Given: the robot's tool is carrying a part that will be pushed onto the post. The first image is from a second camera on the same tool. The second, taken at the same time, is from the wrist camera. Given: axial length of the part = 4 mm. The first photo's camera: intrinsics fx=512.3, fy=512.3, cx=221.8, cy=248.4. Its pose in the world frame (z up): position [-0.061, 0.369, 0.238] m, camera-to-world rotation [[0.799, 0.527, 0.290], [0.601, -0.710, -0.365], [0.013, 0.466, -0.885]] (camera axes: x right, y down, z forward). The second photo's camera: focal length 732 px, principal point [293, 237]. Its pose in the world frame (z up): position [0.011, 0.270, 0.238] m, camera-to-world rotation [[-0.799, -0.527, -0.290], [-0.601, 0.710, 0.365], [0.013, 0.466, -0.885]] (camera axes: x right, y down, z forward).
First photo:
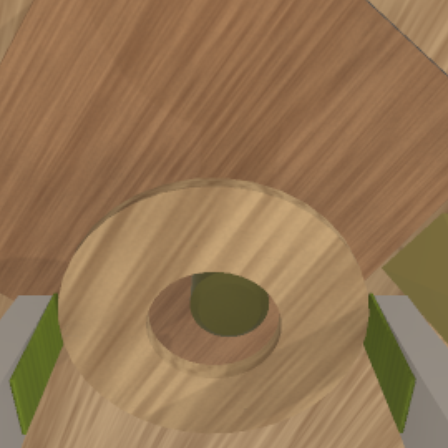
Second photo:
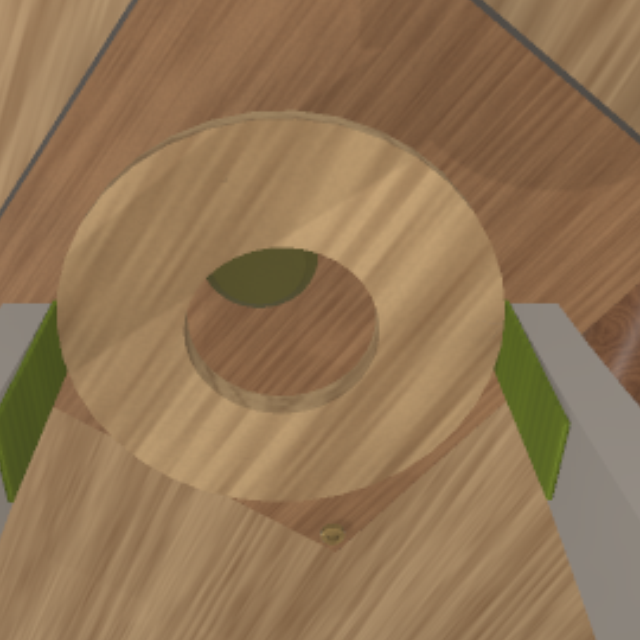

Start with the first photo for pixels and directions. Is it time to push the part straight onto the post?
No. Tilt the part's rear end 2.4 deg to the near side, pivoting on its leading end. Move the part 3 mm right and 4 mm to the far side. Then push it straight on.
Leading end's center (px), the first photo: [214, 316]
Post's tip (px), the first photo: [229, 310]
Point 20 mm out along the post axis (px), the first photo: [232, 369]
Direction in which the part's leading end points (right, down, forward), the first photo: [-0.01, -0.50, 0.86]
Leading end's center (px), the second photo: [281, 319]
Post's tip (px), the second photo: [258, 264]
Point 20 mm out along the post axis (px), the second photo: [253, 342]
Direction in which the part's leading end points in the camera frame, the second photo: [-0.02, -0.43, 0.90]
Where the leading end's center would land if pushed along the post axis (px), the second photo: [282, 288]
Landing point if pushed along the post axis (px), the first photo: [214, 294]
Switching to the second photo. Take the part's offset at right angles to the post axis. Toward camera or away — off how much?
4 mm away from the camera.
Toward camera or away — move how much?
4 mm toward the camera.
